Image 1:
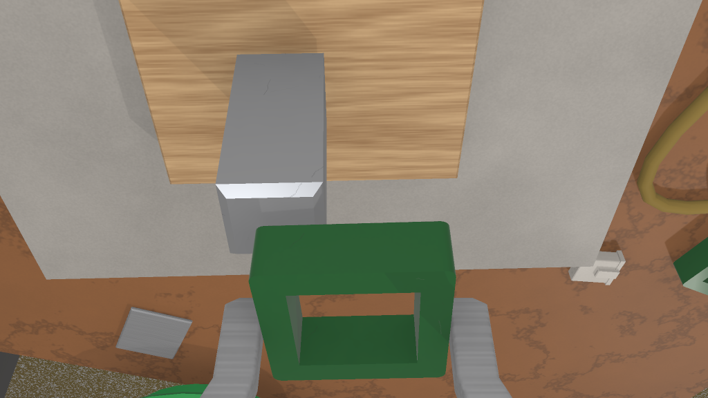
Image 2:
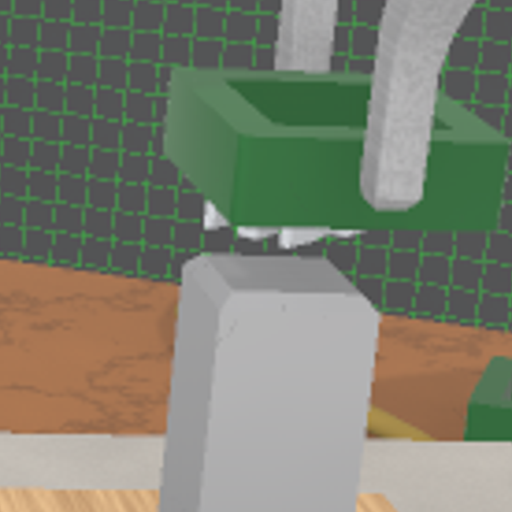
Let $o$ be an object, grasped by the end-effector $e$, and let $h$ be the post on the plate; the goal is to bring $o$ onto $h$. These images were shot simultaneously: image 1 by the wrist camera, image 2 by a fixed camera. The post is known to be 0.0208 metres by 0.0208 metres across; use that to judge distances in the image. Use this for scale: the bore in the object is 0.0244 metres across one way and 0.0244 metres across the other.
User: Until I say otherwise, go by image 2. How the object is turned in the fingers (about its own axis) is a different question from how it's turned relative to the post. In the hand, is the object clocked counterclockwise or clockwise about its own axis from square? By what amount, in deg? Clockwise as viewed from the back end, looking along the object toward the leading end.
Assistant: counterclockwise, 2°
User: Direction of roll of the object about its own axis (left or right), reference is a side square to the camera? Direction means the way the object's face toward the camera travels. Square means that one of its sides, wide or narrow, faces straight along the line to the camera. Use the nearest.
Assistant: right
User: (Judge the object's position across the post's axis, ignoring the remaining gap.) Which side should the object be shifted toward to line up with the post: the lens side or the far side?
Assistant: the lens side
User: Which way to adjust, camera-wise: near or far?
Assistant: Near.
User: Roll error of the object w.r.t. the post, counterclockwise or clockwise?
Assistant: counterclockwise
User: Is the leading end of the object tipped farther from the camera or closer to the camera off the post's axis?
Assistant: farther
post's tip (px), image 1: (273, 226)
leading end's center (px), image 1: (355, 281)
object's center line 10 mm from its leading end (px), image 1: (355, 322)
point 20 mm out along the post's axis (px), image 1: (267, 308)
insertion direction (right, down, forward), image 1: [-0.03, -0.72, 0.69]
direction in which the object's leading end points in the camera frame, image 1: [0.00, -0.72, 0.69]
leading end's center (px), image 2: (324, 190)
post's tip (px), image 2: (280, 273)
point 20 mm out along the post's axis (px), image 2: (298, 122)
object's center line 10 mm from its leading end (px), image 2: (333, 118)
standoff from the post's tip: 7.2 mm
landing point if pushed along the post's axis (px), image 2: (318, 241)
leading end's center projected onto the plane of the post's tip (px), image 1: (354, 255)
